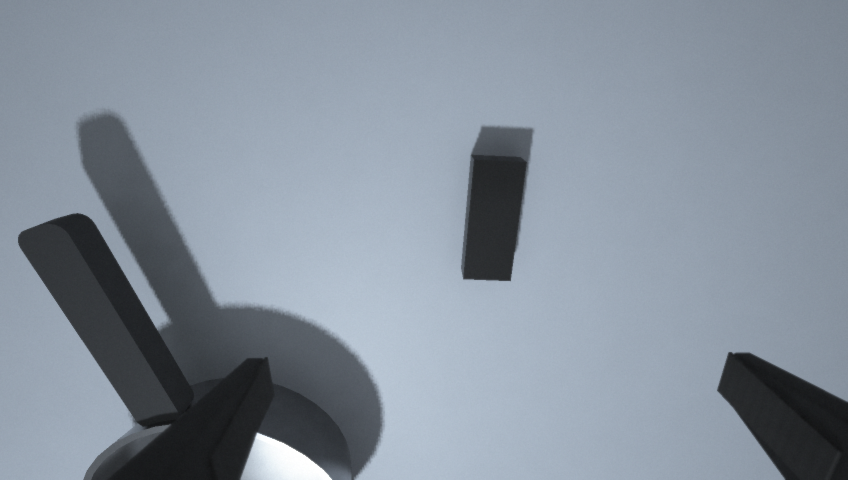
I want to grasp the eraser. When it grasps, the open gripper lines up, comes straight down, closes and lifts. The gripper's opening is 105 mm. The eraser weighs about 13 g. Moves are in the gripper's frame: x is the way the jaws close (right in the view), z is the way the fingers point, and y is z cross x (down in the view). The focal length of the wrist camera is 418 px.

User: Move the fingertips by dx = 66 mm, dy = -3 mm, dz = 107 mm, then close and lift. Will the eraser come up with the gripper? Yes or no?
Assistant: No

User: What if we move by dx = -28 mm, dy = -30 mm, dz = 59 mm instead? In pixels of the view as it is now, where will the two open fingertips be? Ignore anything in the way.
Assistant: (234, 189) and (545, 185)

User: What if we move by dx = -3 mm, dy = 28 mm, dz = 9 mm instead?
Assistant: (287, 436) and (665, 432)

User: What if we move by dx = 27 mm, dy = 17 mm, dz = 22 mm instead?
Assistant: (394, 373) and (747, 369)

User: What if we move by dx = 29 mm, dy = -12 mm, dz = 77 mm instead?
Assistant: (407, 220) and (674, 216)
